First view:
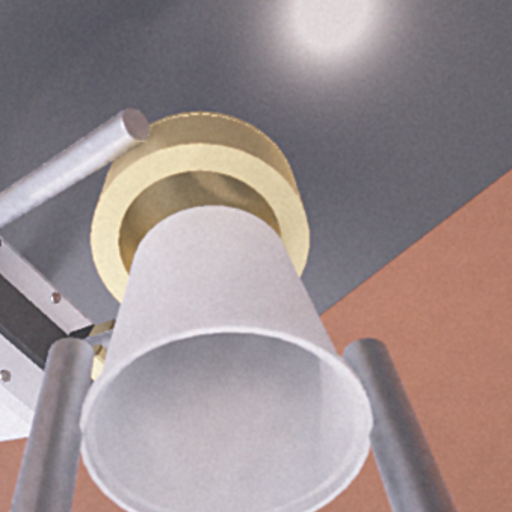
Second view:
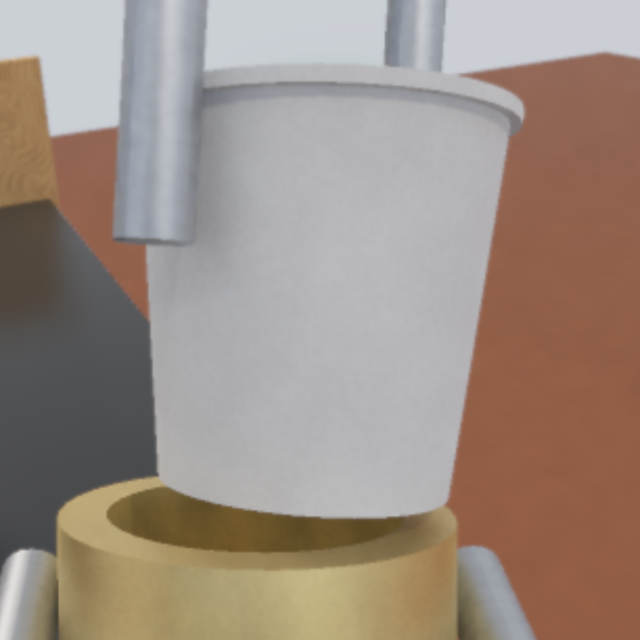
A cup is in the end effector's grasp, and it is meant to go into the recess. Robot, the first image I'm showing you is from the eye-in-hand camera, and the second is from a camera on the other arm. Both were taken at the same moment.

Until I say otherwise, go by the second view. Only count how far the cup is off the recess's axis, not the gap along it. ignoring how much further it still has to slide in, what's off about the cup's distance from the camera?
it's too close
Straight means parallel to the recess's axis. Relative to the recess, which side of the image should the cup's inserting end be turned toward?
Right
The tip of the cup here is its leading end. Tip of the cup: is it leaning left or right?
Left.
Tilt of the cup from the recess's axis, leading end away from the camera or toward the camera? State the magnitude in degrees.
toward, 1°
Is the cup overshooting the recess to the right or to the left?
right
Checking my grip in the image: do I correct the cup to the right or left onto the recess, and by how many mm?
Left, 6.6 mm
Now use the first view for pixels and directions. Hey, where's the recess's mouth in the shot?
[199, 245]
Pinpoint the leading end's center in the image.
[210, 274]
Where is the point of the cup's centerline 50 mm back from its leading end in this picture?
[225, 435]
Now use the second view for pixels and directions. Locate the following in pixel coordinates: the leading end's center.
[299, 482]
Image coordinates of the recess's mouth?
[253, 510]
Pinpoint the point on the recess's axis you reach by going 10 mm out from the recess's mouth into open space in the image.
[252, 439]
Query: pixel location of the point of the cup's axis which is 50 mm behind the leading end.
[318, 123]
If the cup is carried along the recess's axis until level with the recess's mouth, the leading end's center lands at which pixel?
[300, 512]
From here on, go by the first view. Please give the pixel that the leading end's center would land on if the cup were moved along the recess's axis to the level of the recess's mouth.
[210, 265]
